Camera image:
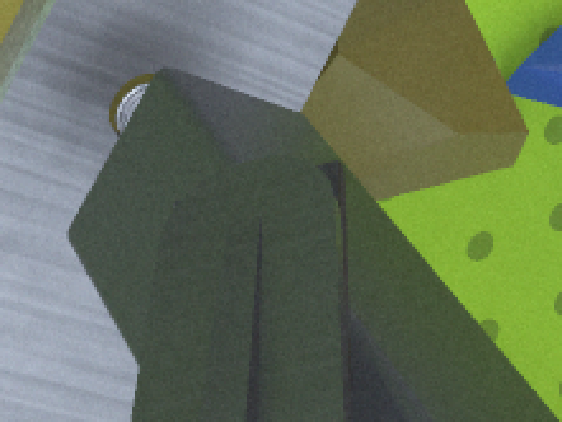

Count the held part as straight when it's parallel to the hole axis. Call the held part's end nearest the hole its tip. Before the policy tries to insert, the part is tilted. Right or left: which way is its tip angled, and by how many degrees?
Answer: Left, 3.1 degrees
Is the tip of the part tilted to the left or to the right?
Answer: The tip is tilted to the left.
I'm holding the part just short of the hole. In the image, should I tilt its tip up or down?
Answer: Down
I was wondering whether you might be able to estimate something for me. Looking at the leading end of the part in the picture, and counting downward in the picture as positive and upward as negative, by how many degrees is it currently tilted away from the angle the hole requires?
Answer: -5.6°
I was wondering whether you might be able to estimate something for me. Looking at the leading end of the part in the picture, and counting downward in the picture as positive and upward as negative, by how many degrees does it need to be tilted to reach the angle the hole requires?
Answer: +5.6°
